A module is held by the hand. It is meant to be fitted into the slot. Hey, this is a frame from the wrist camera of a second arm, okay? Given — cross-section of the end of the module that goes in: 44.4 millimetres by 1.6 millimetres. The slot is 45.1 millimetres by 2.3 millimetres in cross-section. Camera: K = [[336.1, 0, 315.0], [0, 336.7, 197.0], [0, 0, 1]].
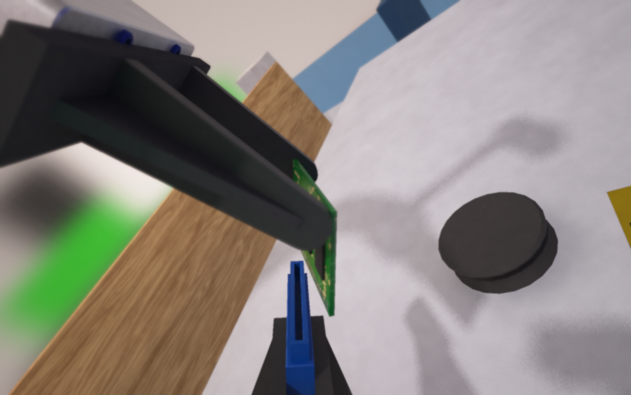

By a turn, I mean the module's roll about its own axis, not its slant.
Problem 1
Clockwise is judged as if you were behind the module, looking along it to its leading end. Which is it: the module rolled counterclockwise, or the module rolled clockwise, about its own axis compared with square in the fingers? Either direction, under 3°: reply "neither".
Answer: Counterclockwise
